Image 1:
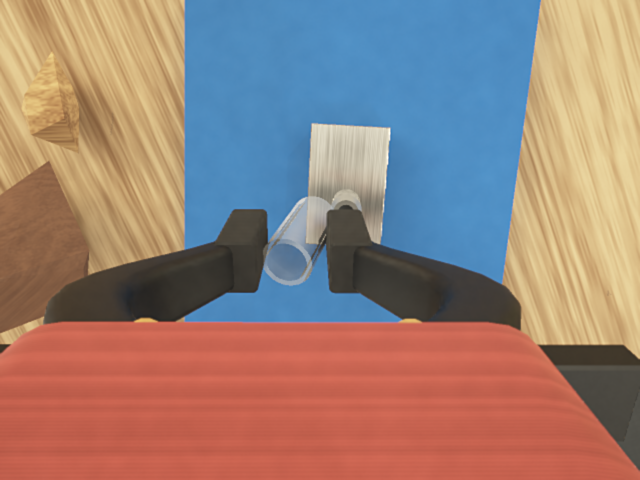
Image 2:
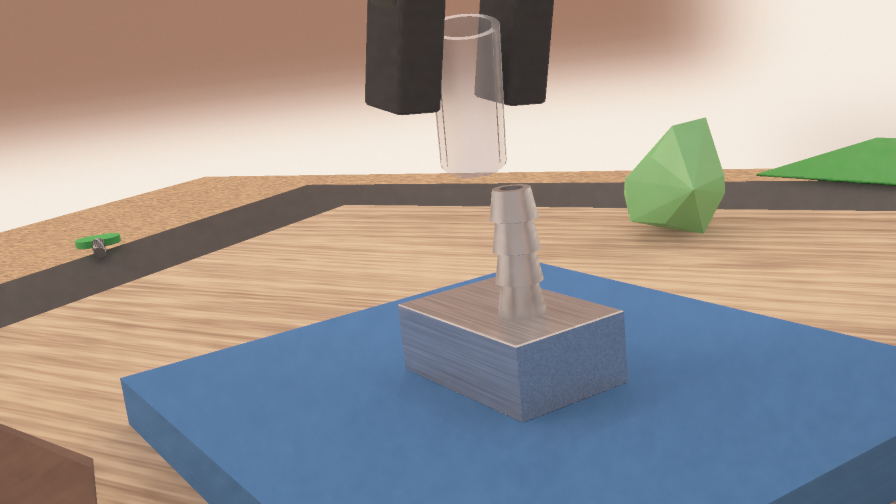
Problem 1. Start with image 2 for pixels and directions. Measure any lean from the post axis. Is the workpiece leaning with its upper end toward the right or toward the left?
Its upper end is leaning toward the right.

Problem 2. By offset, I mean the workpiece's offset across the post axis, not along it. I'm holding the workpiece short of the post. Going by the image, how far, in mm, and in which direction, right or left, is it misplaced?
7.3 mm, left

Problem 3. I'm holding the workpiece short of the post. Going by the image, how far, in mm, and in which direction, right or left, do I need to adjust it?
7.3 mm, right

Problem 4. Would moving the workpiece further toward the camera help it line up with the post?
No

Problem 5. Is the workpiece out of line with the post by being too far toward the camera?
Yes

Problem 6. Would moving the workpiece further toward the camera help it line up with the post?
No

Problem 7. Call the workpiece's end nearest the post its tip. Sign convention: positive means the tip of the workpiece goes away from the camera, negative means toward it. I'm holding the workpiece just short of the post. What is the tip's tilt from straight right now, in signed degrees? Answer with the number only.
19
